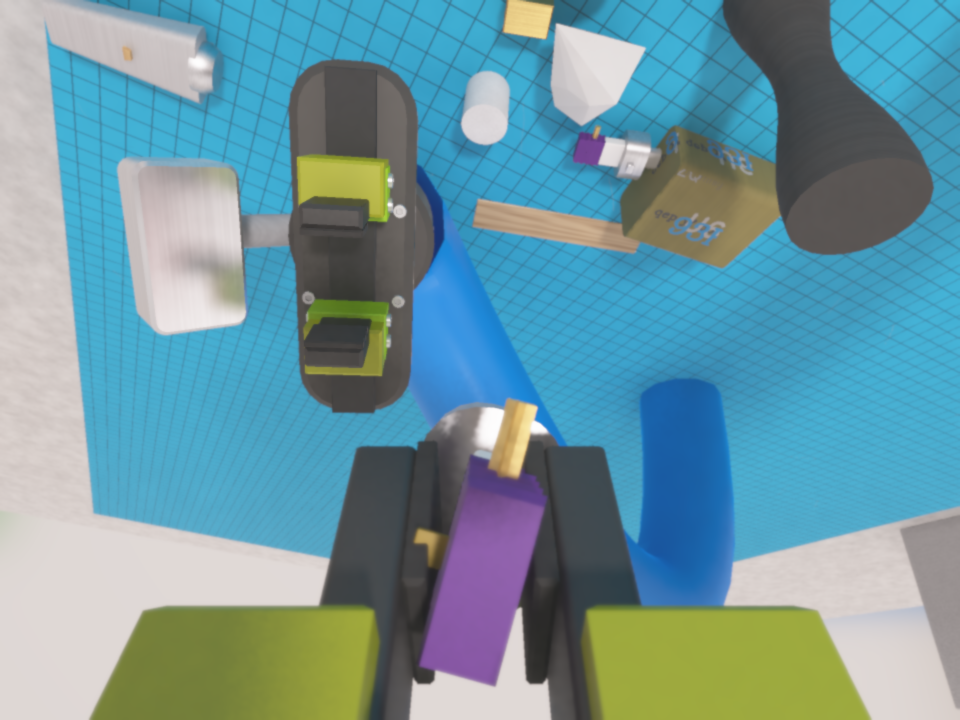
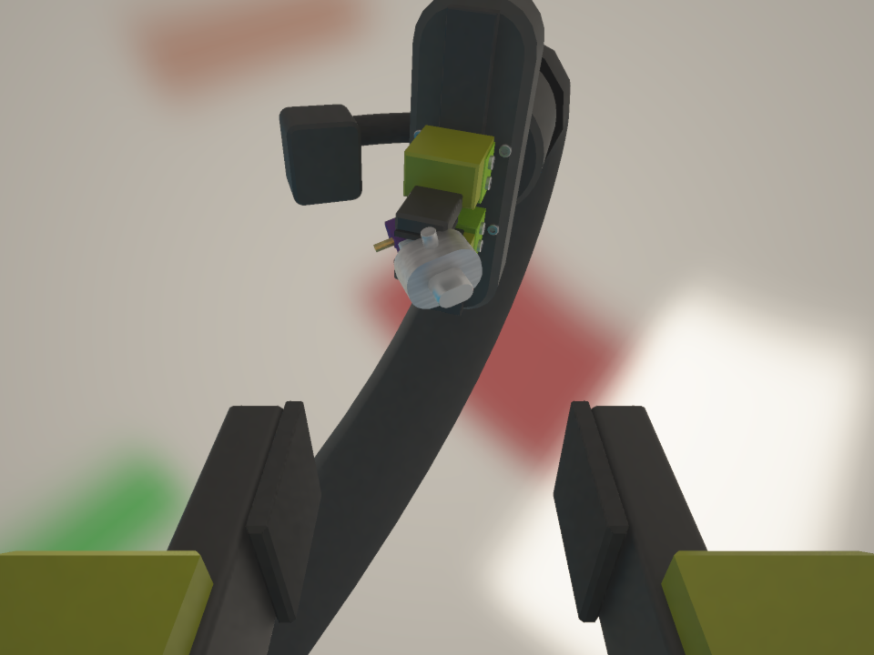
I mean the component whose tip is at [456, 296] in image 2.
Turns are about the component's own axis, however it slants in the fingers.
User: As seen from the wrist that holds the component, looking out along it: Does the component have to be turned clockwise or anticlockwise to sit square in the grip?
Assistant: anticlockwise

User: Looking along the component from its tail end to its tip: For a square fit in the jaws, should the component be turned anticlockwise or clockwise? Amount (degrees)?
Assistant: 15 degrees anticlockwise
